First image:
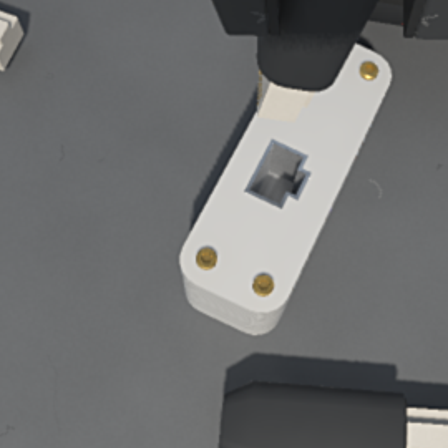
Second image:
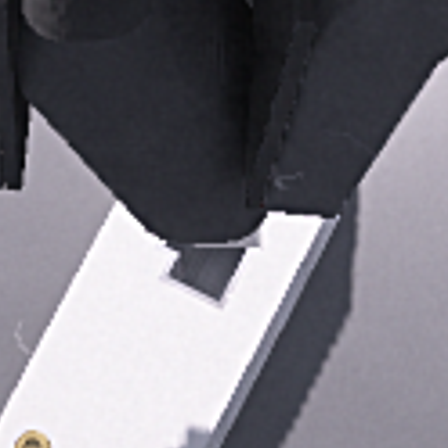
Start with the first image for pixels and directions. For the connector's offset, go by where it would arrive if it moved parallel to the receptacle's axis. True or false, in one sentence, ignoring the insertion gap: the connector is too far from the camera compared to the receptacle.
True, it is too far from the camera.
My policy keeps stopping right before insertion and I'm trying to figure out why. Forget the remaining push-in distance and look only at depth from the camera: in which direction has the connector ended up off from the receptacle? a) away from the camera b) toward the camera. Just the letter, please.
a
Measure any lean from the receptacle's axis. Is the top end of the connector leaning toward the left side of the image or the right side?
Right side
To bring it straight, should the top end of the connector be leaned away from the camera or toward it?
Lean it 3 degrees toward the camera.
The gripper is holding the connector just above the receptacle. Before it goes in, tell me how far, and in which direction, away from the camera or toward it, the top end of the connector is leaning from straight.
3 degrees, away from the camera
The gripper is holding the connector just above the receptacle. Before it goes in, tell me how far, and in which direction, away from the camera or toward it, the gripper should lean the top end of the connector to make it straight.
3 degrees, toward the camera
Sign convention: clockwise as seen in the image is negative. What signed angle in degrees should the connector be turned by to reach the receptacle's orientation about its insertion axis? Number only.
-23
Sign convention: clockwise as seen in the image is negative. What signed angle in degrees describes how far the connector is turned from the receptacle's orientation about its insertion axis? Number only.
23
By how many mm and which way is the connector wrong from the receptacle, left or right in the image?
2.7 mm left
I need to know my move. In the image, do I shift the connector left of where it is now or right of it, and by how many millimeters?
Right of it, 2.7 mm
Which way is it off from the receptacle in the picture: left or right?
Left
